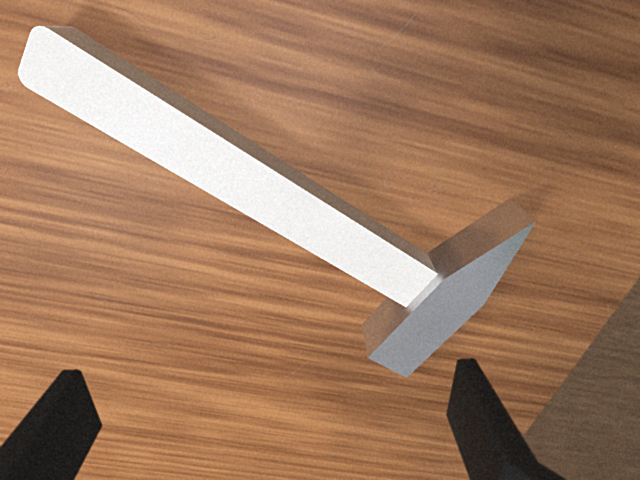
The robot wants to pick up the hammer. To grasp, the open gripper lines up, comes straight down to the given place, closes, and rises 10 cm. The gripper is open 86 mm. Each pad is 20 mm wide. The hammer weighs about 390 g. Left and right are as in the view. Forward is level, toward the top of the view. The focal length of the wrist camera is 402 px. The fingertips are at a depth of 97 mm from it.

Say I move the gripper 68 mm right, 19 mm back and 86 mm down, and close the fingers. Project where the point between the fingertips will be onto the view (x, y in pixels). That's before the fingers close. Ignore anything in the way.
(440, 268)

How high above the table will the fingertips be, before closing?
14 mm

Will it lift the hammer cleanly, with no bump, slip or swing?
No

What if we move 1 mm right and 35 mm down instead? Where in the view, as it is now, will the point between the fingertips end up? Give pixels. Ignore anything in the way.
(283, 304)

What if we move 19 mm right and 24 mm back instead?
(350, 455)

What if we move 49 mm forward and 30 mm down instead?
(271, 158)

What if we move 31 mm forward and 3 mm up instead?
(264, 295)

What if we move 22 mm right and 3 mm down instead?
(361, 381)

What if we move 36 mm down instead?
(281, 304)

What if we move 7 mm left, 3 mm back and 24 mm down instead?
(254, 337)
